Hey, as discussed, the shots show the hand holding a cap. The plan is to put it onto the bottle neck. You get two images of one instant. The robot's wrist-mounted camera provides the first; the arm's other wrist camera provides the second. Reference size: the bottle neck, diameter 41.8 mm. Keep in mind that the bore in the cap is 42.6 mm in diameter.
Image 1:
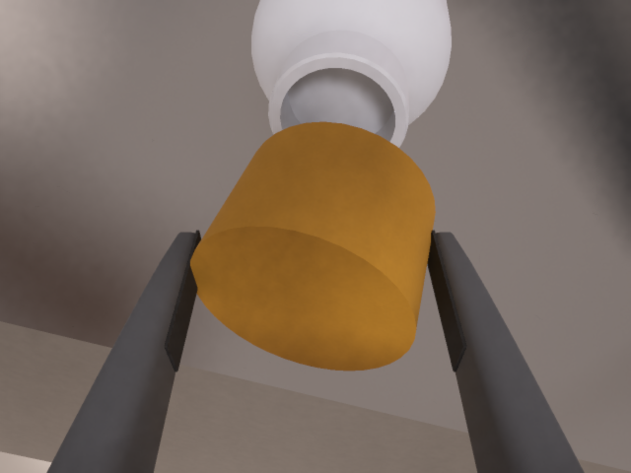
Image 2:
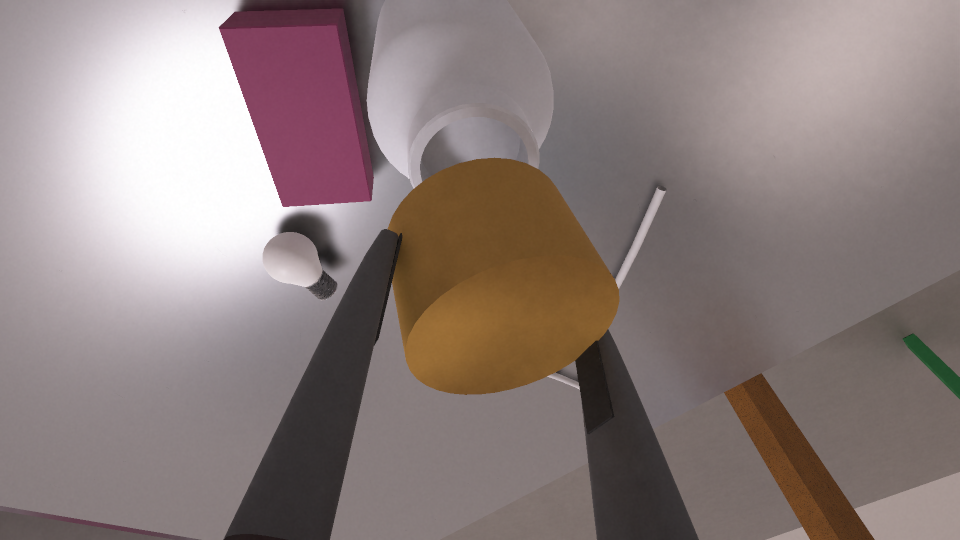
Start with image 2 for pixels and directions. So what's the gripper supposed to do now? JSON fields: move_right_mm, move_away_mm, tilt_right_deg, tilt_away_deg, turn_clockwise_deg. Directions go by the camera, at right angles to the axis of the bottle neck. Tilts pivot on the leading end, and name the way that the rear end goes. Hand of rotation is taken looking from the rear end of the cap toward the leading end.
{"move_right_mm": 3.1, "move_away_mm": 2.1, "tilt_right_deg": -7, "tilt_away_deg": -5, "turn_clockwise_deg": 0}

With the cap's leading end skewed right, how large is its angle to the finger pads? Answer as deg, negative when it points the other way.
-16.4

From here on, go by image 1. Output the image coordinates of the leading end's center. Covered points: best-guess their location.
[338, 204]

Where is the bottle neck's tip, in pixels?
[337, 122]

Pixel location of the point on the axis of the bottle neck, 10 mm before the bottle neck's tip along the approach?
[333, 142]

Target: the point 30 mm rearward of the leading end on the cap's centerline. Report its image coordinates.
[300, 303]

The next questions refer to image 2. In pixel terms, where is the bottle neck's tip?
[474, 168]

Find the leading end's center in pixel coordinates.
[477, 235]

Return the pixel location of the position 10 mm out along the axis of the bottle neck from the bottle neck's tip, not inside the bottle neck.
[478, 186]

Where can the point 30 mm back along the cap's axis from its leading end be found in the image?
[513, 329]

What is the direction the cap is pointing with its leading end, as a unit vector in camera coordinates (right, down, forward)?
[-0.26, -0.70, 0.67]

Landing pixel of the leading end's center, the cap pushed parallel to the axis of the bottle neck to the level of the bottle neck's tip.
[464, 165]

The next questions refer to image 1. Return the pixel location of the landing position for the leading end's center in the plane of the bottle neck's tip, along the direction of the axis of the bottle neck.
[349, 123]

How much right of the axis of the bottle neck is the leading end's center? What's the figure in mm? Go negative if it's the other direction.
3.7

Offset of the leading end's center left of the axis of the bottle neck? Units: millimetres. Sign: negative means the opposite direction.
-3.7
